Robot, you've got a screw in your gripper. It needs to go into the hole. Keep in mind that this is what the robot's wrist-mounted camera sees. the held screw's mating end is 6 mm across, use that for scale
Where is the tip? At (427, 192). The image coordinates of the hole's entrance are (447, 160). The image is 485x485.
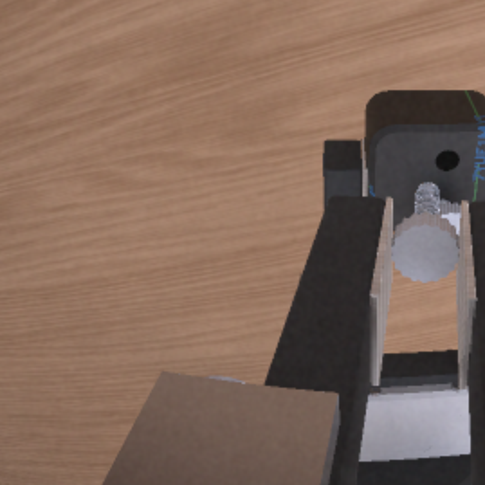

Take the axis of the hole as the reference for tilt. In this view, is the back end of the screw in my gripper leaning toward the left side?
Yes
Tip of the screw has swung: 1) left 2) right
2
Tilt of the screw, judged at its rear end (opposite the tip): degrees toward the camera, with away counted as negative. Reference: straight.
9°
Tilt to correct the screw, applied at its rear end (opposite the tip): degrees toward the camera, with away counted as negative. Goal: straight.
-9°
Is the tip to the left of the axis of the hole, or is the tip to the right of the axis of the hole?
left
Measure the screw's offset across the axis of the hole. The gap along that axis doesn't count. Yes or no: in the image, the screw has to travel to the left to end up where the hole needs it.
No
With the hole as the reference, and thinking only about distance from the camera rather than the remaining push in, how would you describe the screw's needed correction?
Further from the camera
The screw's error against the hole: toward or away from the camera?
Toward
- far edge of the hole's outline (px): (450, 170)
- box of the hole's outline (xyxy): [435, 150, 459, 171]
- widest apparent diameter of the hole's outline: 24 px
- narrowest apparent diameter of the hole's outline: 21 px
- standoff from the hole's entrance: 28 mm
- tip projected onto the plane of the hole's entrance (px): (414, 139)
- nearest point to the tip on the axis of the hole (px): (465, 215)
